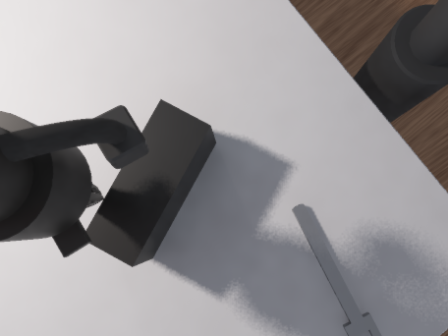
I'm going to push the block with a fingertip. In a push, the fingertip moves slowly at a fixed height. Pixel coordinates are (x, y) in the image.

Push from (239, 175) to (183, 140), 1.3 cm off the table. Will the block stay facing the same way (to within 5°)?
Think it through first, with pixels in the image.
In the image, it goes mostly left.
The center of mass is at (156, 185). Projected to the push's height, it's at (161, 187).
The push's line passes above the center of mass.
Pushing left, above the center of mass, turns it counterclockwise.
Answer: No
